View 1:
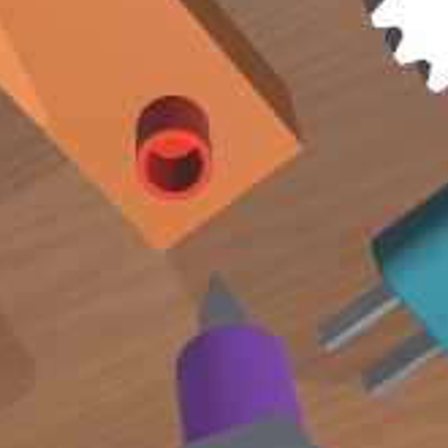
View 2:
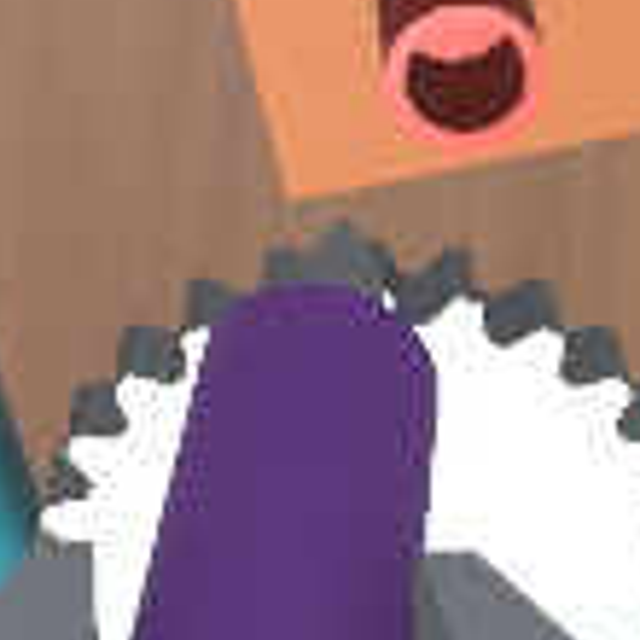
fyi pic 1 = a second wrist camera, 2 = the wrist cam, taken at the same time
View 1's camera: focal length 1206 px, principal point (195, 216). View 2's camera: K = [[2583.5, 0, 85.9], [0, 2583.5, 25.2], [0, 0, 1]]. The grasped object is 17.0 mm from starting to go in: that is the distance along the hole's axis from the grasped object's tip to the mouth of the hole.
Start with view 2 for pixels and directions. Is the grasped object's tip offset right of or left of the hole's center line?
left

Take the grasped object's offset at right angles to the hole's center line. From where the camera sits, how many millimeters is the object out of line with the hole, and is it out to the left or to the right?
8.3 mm, to the left
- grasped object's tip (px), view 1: (214, 275)
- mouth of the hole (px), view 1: (174, 165)
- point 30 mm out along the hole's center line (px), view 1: (180, 281)
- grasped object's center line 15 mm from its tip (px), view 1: (228, 354)
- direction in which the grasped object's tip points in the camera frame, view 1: [-0.10, -0.55, 0.83]
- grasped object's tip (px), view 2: (346, 222)
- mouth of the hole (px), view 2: (465, 78)
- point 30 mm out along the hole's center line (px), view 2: (508, 325)
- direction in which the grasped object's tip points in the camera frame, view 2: [0.17, -0.43, 0.89]
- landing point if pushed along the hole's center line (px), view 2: (337, 92)
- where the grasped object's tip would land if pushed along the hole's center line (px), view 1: (207, 211)

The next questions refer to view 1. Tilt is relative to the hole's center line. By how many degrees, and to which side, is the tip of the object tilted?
3.0° to the left

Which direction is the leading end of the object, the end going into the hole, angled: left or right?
left
